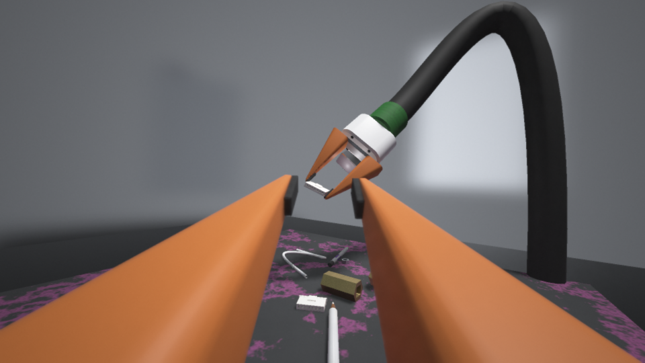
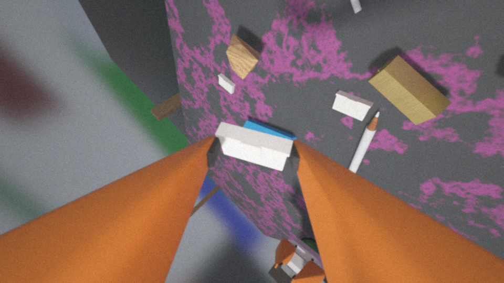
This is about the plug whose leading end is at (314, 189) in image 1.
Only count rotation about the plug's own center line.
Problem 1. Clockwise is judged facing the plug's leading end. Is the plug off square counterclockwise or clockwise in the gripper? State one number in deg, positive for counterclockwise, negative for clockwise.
16
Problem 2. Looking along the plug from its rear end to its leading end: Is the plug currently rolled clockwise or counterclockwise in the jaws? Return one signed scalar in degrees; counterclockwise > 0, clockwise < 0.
-16
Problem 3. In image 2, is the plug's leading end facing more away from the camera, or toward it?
away
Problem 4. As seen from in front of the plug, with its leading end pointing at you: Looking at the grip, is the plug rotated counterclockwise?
yes
